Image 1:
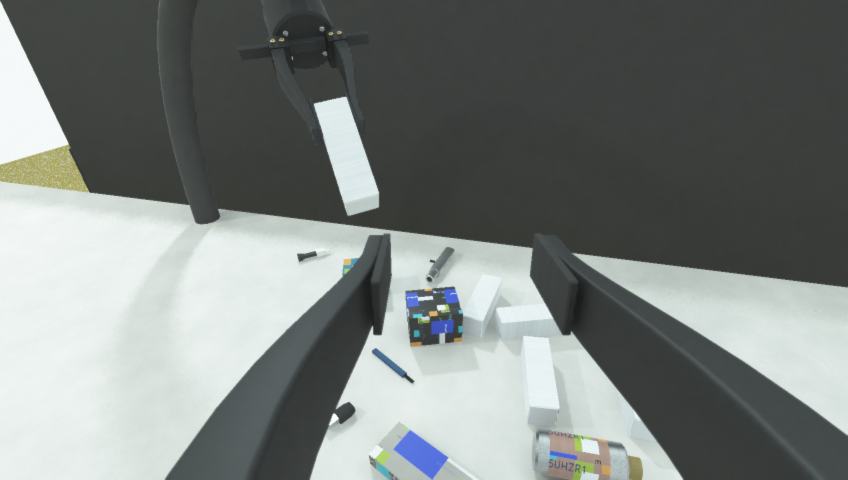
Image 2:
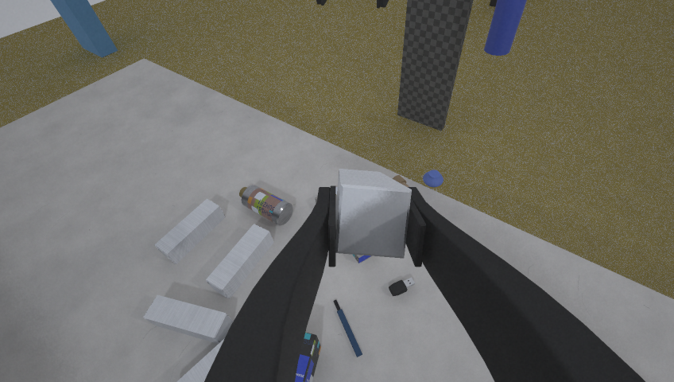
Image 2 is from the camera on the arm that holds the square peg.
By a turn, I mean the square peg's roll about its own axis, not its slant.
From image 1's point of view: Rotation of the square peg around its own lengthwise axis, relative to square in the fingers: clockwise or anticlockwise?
Anticlockwise

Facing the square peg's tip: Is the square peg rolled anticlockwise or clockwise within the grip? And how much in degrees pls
Anticlockwise, 4.6 deg

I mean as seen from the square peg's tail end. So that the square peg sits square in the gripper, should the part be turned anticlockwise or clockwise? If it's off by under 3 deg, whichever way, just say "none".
Anticlockwise

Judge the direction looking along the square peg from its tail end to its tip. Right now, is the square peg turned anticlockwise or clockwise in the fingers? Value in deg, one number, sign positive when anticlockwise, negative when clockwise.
-4.6
